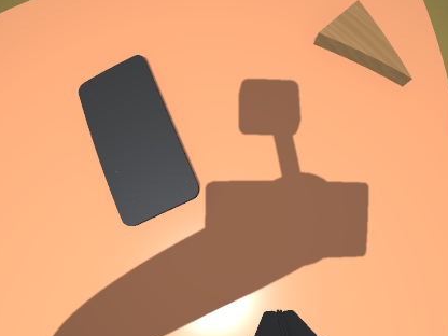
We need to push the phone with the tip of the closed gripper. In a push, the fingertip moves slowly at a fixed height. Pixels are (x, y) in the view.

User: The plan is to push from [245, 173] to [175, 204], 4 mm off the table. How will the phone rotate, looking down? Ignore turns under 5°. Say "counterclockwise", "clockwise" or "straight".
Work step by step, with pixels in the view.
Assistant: In the view, it goes mostly left.
The center of mass is at [132, 135].
The push's line passes below the center of mass.
Pushing left, below the center of mass, turns it clockwise.
Answer: clockwise
